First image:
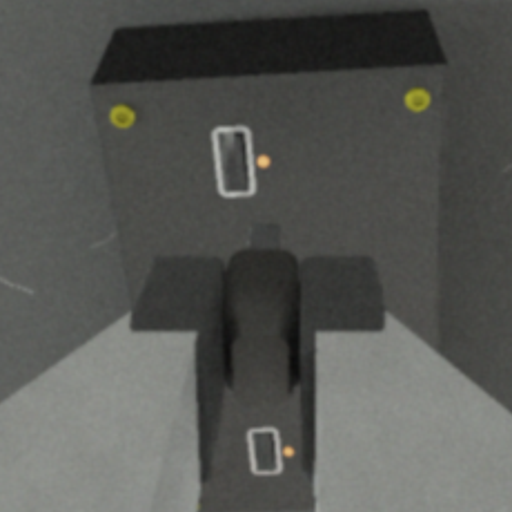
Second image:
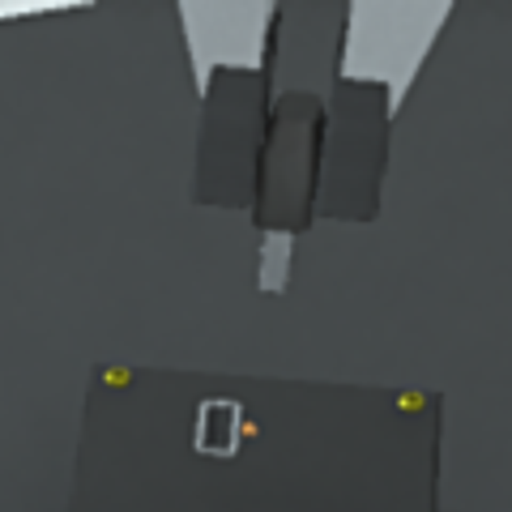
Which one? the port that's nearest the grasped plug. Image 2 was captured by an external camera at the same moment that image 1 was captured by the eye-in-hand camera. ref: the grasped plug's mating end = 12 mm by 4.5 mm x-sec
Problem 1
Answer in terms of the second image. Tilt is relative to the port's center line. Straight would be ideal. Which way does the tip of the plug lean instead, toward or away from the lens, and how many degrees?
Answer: Toward the lens, 7°

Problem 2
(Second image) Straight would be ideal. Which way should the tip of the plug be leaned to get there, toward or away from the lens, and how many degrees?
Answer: Away from the lens, 7°

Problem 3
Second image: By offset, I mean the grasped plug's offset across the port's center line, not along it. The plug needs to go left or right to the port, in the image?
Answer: Left

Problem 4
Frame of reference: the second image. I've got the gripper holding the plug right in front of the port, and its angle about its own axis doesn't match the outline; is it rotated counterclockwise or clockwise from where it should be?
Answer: It's rotated 3° clockwise from where it should be.

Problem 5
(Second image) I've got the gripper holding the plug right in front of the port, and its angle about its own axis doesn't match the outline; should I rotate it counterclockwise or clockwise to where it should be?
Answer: Rotate it 3° counterclockwise.

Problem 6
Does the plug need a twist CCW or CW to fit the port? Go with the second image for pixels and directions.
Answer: It needs a 3° twist CCW.
